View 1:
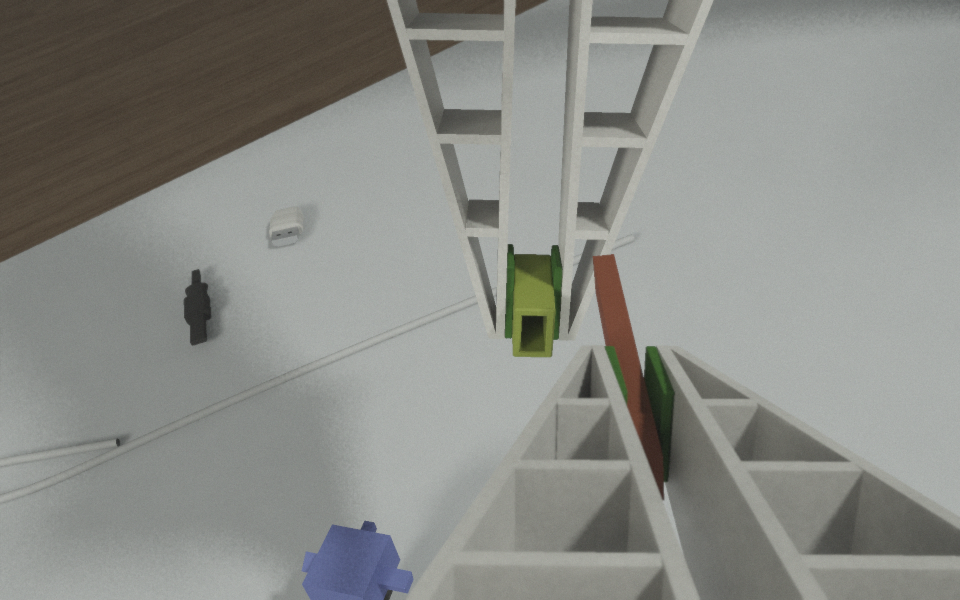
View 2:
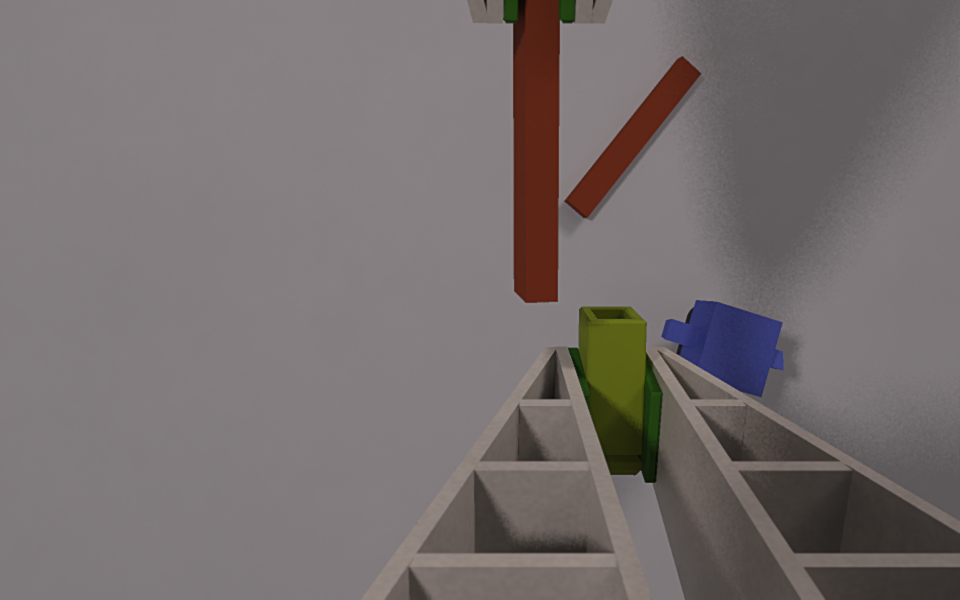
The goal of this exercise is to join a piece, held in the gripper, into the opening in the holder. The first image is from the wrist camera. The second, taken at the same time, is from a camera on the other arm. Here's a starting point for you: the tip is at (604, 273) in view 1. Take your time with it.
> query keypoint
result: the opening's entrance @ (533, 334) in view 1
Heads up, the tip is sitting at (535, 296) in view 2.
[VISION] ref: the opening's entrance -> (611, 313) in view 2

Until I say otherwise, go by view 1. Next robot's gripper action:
Swing the piece's tail end 2° away from the camera, pivoting on its tip. Turn it 8° clockwise, as seen from its tail end. Shift the piece 15.6 mm left and 17.1 mm away from the camera. Then slide it straight in.
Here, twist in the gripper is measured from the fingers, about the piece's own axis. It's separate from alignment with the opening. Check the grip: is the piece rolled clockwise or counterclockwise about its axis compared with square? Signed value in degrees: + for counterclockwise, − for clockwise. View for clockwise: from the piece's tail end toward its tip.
7
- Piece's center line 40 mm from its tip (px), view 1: (631, 399)
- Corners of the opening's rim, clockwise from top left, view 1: (522, 316), (547, 316), (544, 352), (520, 351)
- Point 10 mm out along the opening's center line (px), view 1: (534, 363)
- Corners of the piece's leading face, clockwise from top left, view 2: (513, 290), (543, 289), (558, 301), (525, 303)
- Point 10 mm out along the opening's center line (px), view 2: (613, 247)
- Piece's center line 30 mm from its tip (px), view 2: (535, 58)
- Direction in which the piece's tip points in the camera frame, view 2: [0.01, 0.98, 0.20]
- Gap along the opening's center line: 5.7 mm
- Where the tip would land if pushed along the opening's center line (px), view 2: (534, 338)
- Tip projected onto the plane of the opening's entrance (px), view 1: (602, 258)
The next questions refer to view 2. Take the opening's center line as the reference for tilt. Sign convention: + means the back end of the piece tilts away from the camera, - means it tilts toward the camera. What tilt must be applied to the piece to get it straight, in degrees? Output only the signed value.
+2
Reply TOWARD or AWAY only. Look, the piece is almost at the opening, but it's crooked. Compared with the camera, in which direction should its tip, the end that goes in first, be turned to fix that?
TOWARD
